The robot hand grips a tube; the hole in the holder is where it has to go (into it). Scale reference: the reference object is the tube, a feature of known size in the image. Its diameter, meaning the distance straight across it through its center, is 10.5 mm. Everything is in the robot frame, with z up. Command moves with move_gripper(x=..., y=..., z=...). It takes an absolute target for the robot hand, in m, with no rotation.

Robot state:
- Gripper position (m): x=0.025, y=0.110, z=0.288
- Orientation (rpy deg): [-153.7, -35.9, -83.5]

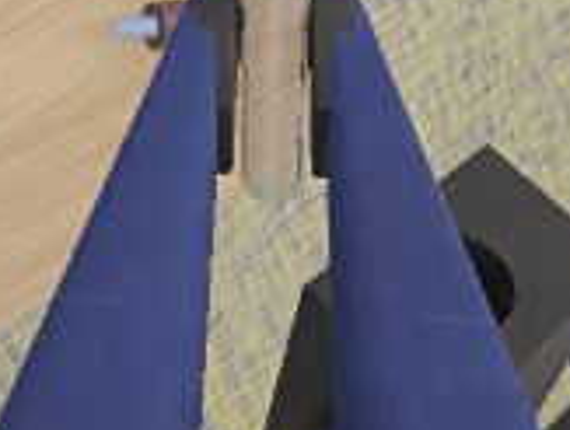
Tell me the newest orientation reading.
[-153.7, -35.9, -83.5]

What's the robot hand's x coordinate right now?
0.025
